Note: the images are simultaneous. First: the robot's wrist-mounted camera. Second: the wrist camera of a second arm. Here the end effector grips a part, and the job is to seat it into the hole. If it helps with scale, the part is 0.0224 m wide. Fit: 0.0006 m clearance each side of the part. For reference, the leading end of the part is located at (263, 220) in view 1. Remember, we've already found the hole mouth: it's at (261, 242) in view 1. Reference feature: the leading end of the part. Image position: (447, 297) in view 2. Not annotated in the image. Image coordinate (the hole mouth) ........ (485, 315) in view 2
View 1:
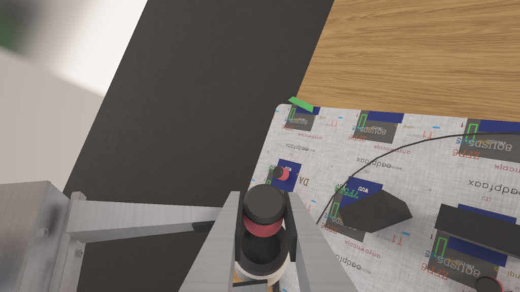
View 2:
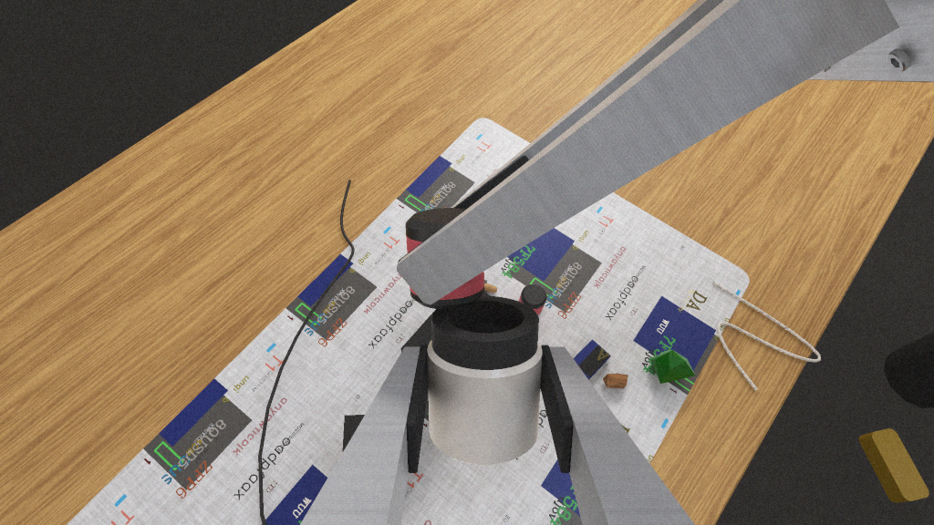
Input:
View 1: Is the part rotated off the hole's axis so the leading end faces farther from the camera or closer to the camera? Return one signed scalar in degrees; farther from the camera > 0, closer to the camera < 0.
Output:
-2
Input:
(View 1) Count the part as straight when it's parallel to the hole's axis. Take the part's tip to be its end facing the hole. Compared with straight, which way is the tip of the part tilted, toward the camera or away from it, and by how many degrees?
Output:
Toward the camera, 2°
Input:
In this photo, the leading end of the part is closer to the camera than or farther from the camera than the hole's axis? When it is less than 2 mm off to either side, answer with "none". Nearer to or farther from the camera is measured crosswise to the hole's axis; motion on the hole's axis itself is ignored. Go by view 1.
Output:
Farther
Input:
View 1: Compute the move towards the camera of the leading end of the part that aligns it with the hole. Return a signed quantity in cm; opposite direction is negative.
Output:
+1.2
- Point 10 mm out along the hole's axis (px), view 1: (261, 237)
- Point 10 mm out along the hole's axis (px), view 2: (485, 285)
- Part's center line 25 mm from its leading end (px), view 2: (443, 217)
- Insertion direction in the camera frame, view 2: [0.00, 0.95, 0.32]
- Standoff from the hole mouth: 0.5 cm
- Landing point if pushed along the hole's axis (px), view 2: (447, 312)
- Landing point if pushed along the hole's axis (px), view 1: (262, 223)
